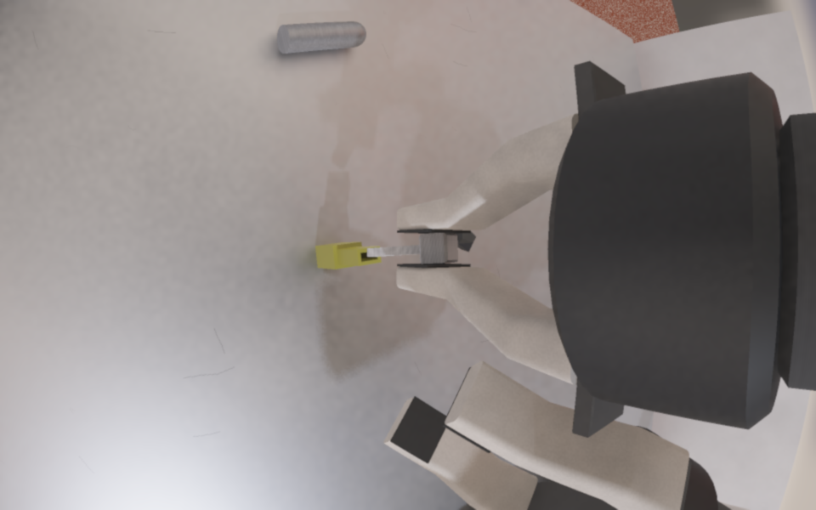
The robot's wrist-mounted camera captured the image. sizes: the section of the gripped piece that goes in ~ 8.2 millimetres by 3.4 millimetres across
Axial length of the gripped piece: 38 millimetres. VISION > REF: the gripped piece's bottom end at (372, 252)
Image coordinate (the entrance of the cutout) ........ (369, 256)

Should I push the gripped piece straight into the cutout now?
No. Swing the gripped piece's tail end 4° down in the image and 22° closer to the camera, pivoting on its tip. Roll it 7° counterclockwise, as seen from its tail end. Shift the gripped piece 1.6 mm down in the image and 2.1 mm farther from the camera. Then slide it straight in.
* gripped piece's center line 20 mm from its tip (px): (412, 250)
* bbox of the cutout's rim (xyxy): [360, 250, 377, 261]
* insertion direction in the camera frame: [-0.61, -0.01, 0.79]
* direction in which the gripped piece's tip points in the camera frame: [-0.86, 0.05, 0.51]
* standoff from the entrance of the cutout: 5.7 mm
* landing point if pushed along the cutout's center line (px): (365, 252)
